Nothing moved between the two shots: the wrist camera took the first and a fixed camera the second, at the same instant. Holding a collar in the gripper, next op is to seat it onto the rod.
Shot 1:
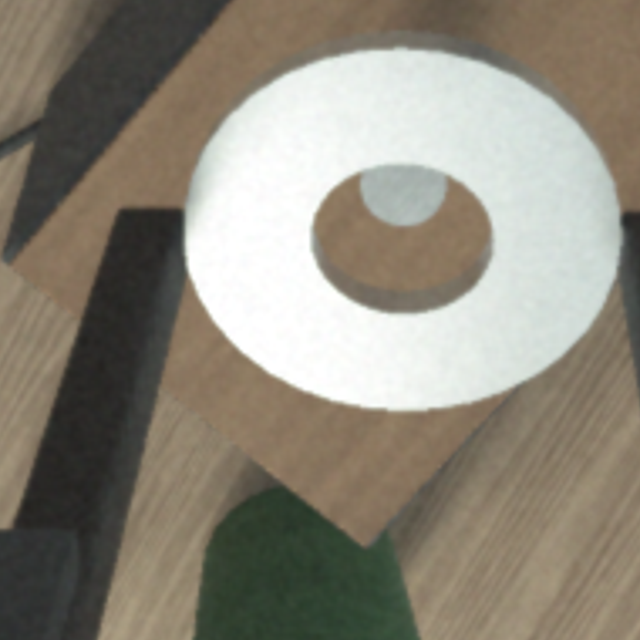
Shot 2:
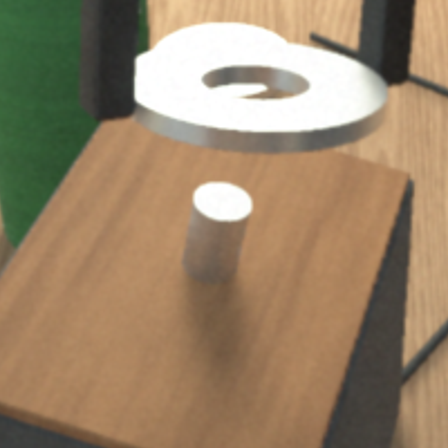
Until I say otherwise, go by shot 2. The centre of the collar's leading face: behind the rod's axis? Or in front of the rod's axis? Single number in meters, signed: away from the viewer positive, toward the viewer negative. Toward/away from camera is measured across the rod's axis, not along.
-0.0046

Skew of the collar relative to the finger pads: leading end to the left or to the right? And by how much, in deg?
0°

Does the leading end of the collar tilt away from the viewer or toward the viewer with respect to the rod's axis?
Toward

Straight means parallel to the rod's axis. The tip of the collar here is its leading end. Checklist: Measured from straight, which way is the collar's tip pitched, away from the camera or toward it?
The tip is pitched 14° toward the camera.

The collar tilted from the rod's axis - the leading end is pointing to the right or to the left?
Right

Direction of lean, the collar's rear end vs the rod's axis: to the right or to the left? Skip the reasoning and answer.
Left

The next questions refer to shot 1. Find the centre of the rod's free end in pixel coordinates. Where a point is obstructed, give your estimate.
(403, 185)

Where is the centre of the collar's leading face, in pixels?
(402, 218)

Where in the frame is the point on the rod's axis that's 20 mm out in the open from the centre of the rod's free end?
(400, 230)

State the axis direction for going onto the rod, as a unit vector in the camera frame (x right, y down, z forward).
[0.04, -0.19, 0.98]

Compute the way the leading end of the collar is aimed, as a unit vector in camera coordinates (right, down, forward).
[0.04, -0.45, 0.89]

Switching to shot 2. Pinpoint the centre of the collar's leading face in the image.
(254, 104)

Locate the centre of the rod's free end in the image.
(222, 201)

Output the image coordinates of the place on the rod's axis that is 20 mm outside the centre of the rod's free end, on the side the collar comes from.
(238, 127)

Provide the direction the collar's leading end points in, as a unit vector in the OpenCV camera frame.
[-0.07, 0.95, 0.32]

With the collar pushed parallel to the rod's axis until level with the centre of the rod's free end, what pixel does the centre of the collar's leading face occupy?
(230, 216)

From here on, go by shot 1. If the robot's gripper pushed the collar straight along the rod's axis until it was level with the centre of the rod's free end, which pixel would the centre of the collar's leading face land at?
(406, 151)

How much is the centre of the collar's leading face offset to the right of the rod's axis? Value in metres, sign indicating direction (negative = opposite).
0.0002
